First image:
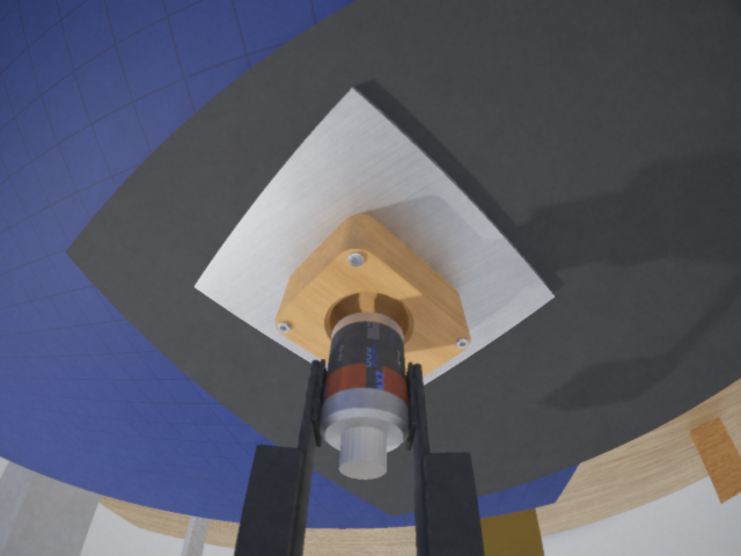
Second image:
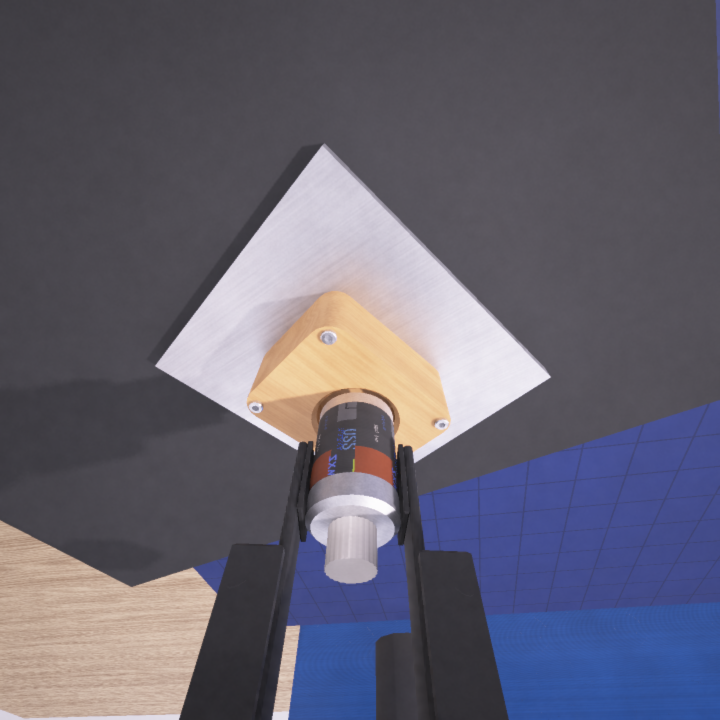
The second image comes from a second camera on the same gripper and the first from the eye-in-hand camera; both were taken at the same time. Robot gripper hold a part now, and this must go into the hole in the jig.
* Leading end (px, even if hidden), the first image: (367, 335)
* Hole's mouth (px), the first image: (369, 326)
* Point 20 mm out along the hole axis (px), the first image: (367, 363)
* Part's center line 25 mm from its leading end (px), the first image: (366, 382)
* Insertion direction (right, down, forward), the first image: [0.02, -0.57, 0.82]
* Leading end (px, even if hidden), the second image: (356, 416)
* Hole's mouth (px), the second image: (355, 421)
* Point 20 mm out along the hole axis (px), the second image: (354, 459)
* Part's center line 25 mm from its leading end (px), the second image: (354, 466)
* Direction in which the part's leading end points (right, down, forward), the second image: [0.02, -0.57, 0.82]
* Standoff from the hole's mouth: 1 mm
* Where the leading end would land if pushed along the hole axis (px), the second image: (356, 414)
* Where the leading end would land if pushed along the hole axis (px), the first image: (367, 334)
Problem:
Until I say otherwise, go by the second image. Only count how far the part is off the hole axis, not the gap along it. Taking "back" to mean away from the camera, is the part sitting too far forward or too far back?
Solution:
too far forward
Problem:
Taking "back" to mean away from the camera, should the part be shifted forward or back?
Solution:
back
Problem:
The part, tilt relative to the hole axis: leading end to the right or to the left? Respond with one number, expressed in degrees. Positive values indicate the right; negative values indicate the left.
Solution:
0
